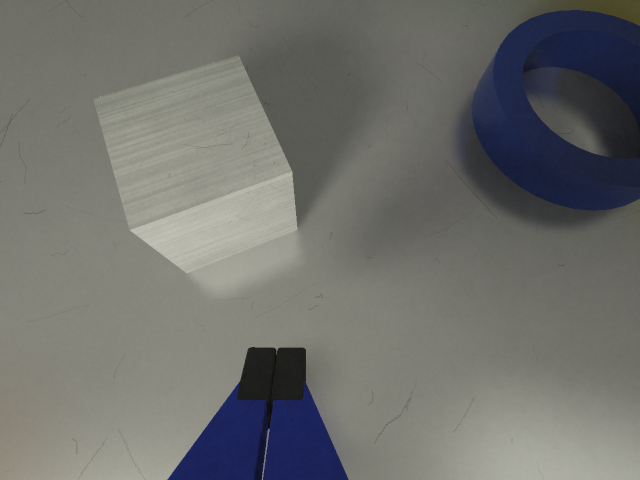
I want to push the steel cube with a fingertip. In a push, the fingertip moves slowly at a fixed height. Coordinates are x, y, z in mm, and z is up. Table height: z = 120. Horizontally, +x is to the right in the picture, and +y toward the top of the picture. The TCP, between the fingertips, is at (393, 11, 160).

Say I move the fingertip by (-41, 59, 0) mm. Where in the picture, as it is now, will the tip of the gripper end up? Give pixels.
(169, 187)

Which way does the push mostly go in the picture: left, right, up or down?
up

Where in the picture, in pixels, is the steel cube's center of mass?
(210, 174)

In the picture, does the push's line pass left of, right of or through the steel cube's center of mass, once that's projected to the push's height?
Left of it

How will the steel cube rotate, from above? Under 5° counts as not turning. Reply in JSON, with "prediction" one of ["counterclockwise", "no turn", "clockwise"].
{"prediction": "clockwise"}

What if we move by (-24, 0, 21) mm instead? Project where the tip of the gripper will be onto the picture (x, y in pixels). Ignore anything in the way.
(174, 359)

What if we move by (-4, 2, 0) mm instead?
(265, 354)
